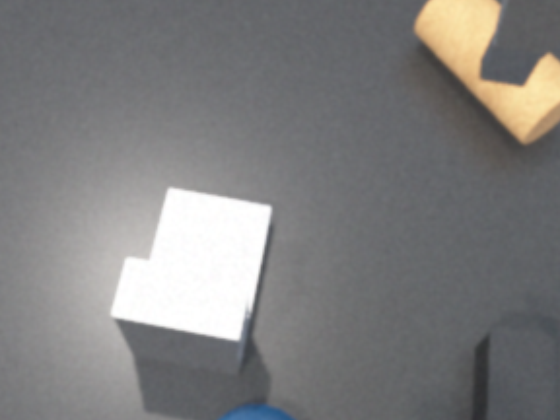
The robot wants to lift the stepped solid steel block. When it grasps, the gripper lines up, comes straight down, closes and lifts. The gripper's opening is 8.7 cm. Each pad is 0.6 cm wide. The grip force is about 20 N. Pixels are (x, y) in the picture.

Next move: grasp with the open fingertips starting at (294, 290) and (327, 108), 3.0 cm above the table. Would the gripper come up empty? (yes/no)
yes
